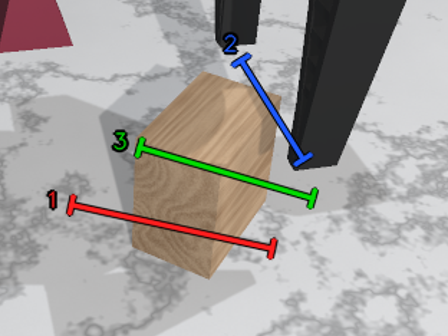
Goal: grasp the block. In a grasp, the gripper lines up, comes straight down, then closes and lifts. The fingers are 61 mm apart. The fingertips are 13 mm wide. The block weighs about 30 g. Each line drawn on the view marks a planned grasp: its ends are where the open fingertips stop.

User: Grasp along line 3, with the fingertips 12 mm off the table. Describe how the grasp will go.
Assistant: It's held firmly, and lifts cleanly.
